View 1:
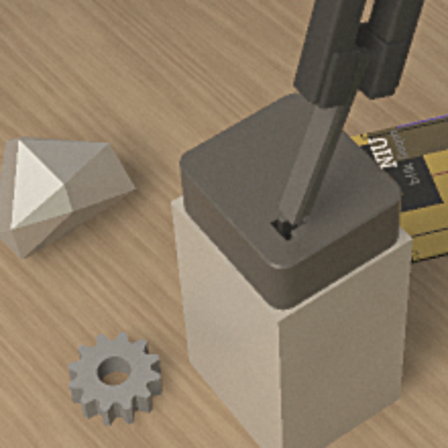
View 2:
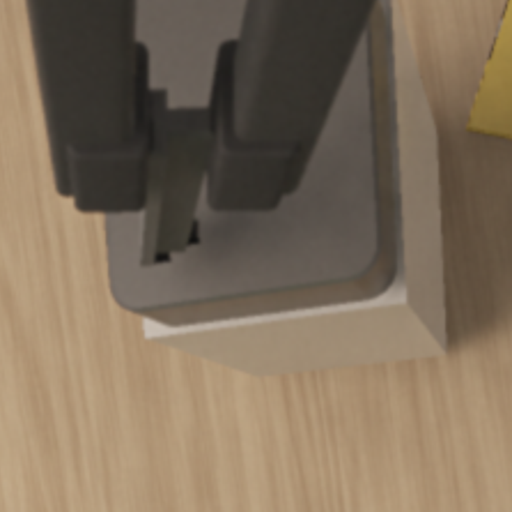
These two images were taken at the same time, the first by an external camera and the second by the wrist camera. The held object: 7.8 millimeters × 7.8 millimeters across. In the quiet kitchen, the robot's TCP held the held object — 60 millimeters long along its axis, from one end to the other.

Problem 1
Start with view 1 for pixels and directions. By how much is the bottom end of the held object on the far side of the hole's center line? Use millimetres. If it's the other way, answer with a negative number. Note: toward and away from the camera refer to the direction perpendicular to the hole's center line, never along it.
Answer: -2.4

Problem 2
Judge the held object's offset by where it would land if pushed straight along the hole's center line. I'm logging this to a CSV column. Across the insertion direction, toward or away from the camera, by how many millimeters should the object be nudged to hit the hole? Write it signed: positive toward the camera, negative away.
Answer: -2.4

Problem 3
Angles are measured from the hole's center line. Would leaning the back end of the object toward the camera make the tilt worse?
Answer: No

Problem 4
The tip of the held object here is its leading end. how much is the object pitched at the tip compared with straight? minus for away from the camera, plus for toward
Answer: +12°

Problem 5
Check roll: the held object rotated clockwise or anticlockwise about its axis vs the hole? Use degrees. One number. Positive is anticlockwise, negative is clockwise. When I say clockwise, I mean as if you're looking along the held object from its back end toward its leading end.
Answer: -4
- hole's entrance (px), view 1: (290, 224)
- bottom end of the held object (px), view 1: (295, 215)
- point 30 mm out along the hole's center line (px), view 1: (288, 160)
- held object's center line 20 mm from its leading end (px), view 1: (314, 164)
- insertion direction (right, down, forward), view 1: [0.08, 0.61, 0.79]
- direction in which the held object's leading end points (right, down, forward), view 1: [-0.22, 0.73, 0.64]
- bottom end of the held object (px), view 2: (162, 243)
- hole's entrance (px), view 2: (175, 235)
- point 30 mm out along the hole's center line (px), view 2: (114, 195)
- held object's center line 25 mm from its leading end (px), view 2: (168, 203)
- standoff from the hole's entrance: 7.6 mm
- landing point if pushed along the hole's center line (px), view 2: (176, 251)
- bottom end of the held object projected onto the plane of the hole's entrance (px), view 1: (295, 231)

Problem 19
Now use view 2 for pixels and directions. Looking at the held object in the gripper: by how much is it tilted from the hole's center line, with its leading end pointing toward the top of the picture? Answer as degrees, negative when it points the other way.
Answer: -1
